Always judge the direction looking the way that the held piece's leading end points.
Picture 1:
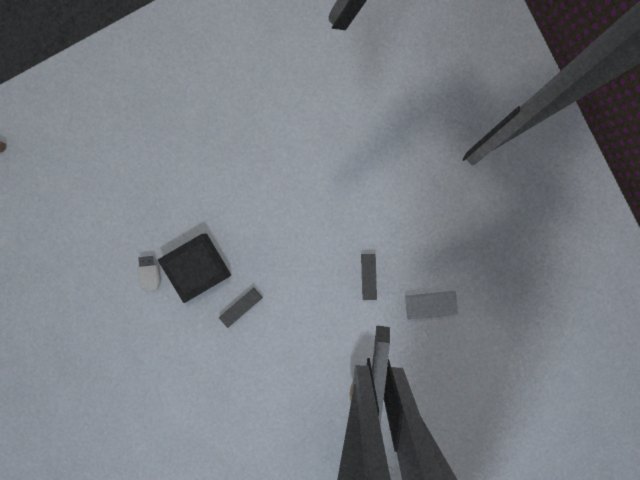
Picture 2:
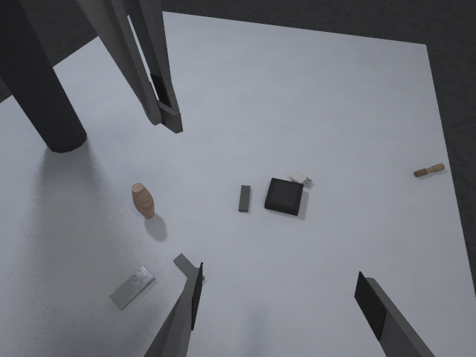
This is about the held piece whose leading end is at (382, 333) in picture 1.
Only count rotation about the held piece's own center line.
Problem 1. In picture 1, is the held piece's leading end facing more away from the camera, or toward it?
Toward

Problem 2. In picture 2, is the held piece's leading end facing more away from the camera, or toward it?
Toward

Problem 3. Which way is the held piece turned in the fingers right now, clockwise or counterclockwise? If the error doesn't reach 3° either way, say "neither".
Counterclockwise

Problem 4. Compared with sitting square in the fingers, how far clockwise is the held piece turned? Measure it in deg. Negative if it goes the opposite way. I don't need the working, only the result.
-9
